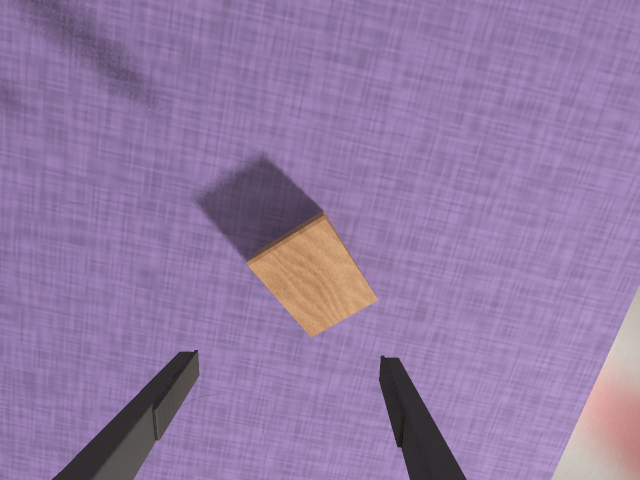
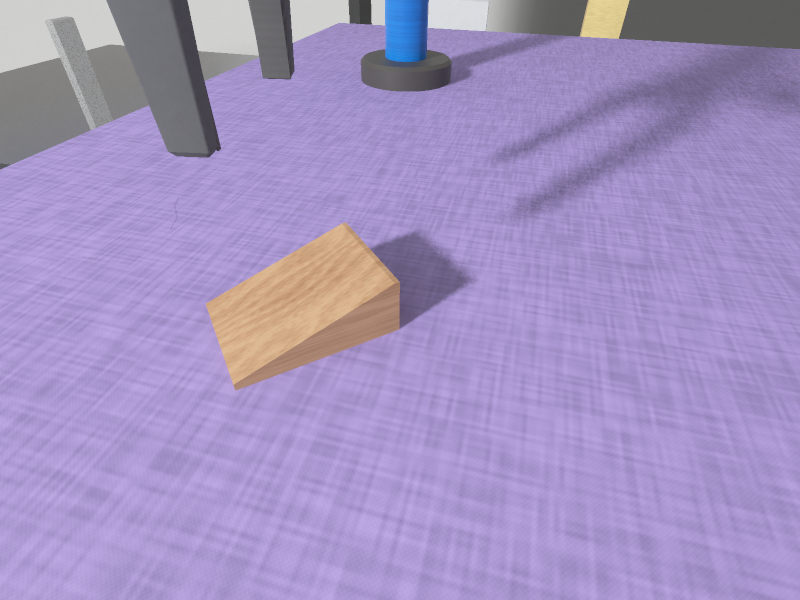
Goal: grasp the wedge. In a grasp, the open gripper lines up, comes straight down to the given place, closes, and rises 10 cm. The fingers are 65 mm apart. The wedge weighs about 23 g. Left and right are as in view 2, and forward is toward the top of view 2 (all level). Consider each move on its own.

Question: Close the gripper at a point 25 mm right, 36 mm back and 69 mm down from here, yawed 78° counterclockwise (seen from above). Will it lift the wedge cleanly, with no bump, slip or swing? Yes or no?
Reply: No

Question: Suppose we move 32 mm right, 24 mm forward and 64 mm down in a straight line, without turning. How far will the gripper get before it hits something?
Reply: About 68 mm

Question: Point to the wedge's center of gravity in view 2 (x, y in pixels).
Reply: [318, 297]

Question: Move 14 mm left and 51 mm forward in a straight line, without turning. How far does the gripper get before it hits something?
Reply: All the way

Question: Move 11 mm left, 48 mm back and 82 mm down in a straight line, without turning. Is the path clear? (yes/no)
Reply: no
